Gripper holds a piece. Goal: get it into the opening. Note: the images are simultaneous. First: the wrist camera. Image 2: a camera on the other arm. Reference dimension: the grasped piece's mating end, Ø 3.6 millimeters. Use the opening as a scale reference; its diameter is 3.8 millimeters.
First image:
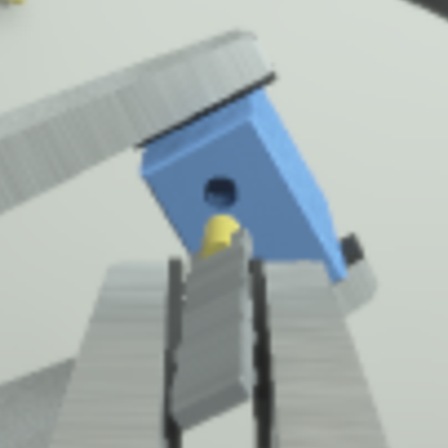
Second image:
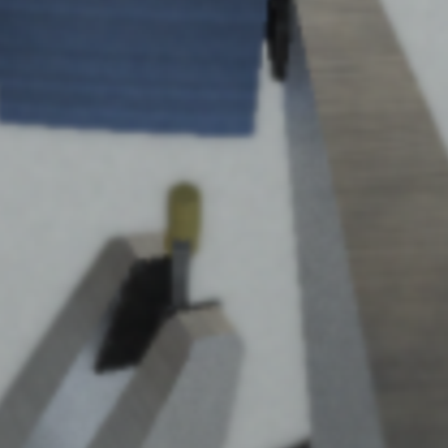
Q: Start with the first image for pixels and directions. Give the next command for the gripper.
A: Move the piece 0.7 mm away from the camera. Then push it straight in.
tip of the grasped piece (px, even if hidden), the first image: (222, 231)
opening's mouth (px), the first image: (220, 193)
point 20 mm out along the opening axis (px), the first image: (222, 258)
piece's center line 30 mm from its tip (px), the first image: (214, 361)
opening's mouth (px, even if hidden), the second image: (183, 89)
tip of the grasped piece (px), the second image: (184, 192)
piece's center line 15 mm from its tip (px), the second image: (180, 289)
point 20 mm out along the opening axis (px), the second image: (176, 233)
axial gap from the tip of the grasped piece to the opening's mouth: 14.2 mm
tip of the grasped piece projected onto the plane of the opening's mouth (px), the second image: (190, 86)
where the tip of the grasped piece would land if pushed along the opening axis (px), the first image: (220, 187)
